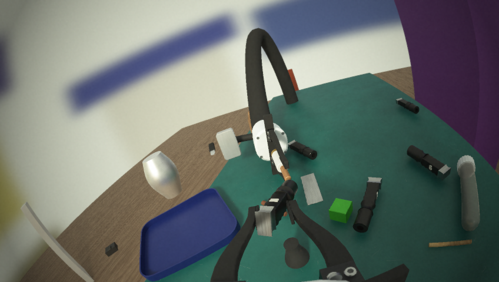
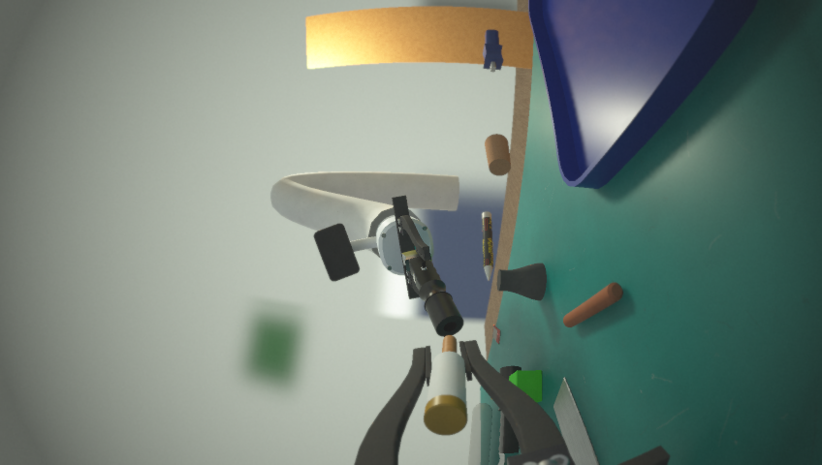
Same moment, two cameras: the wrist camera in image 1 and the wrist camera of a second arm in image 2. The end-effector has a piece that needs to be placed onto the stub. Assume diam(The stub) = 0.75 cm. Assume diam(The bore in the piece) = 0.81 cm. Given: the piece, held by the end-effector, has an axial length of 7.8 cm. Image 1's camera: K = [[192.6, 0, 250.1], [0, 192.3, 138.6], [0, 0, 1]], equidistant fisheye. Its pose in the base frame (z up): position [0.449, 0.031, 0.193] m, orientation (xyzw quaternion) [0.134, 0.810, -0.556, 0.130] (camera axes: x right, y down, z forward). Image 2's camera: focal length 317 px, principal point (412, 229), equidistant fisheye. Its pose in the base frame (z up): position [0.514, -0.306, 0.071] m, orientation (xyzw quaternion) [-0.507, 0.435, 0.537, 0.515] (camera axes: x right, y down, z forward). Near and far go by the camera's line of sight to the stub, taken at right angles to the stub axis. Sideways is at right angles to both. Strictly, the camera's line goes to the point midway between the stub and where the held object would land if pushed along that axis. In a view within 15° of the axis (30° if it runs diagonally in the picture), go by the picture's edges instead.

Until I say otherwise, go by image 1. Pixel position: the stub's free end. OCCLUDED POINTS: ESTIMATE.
(288, 179)
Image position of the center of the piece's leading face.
(289, 187)
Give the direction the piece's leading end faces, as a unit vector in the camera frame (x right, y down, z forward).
[0.41, -0.11, 0.90]
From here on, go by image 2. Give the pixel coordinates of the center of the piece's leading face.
(450, 326)
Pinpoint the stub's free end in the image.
(449, 340)
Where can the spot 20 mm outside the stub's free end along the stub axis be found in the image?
(450, 326)
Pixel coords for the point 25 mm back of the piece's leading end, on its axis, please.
(436, 299)
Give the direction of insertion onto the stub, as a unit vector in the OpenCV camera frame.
[-0.13, 0.09, -0.99]
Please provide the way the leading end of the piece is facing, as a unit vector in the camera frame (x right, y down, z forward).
[0.25, 0.47, -0.85]
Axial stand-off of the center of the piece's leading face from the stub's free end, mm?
14.9 mm
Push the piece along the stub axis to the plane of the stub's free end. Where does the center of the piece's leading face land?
(449, 337)
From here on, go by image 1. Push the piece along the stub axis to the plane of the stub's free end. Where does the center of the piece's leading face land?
(286, 179)
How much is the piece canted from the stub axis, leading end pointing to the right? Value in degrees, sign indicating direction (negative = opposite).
+20
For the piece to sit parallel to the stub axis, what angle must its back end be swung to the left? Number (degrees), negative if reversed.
-20
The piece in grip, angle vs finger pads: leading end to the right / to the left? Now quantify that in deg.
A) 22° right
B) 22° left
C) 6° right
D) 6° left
A
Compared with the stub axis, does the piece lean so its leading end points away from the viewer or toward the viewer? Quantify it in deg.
26° away
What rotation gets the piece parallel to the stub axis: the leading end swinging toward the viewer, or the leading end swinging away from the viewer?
toward
